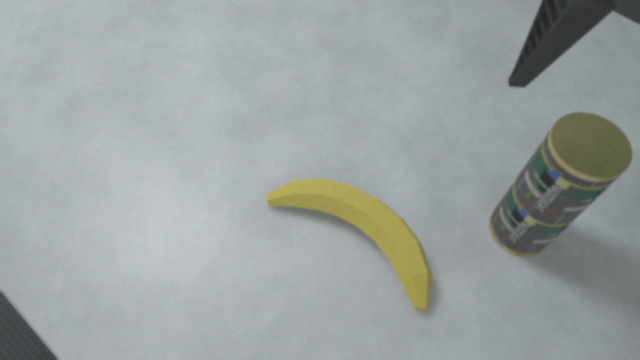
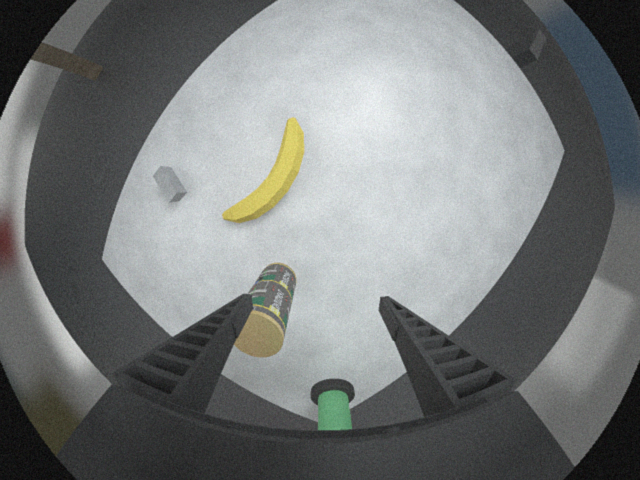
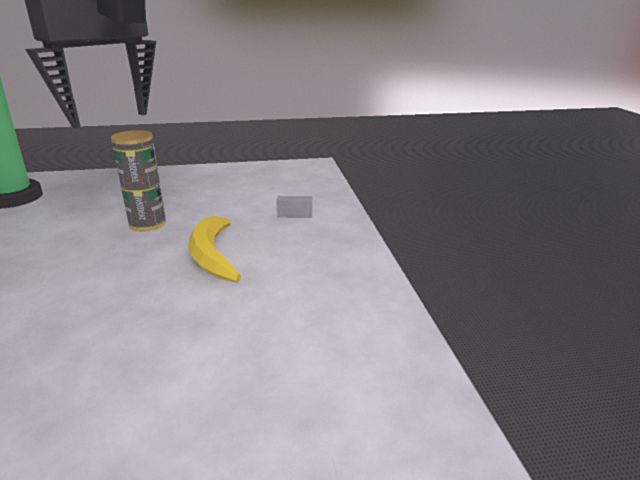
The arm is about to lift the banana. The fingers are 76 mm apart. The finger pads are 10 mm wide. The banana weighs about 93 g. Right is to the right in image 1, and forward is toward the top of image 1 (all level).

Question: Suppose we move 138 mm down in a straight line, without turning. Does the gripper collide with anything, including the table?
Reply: No.
